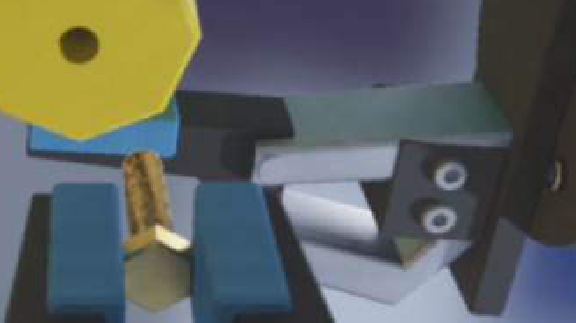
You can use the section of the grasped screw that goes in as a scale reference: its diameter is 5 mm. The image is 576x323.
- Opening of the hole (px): (78, 45)
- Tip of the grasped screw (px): (142, 166)
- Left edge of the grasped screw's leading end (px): (122, 167)
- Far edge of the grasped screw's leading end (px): (142, 183)
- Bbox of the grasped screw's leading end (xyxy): [123, 148, 161, 183]
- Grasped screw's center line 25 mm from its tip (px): (154, 260)
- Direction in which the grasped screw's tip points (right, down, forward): [-0.04, -0.40, 0.92]
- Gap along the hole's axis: 0.0207 m
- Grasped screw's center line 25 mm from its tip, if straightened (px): (152, 284)
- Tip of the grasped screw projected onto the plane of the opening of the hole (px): (135, 89)

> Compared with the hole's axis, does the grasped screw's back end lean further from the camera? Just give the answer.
No

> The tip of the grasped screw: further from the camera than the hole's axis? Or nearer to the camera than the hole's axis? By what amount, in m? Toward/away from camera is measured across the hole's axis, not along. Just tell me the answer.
Further, 0.0072 m

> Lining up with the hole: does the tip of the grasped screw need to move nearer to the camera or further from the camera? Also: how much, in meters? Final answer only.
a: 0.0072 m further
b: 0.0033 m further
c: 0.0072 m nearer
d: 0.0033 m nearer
c
